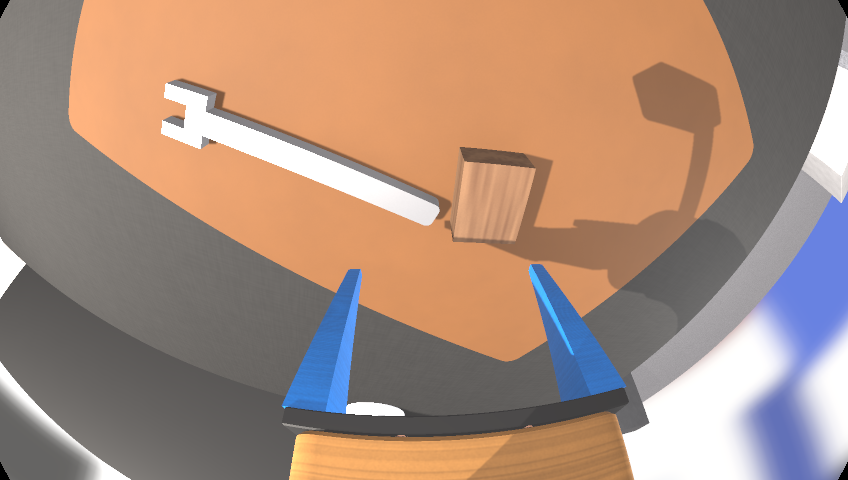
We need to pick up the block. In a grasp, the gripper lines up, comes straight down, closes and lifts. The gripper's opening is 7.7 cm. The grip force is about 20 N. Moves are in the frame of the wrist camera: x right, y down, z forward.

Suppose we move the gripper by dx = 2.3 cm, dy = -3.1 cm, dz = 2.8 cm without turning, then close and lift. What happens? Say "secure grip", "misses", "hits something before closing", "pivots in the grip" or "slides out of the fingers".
secure grip

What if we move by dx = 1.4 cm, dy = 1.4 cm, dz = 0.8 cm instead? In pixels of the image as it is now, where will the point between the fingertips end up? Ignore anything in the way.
(474, 298)

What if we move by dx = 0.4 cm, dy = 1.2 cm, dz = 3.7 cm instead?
(449, 285)
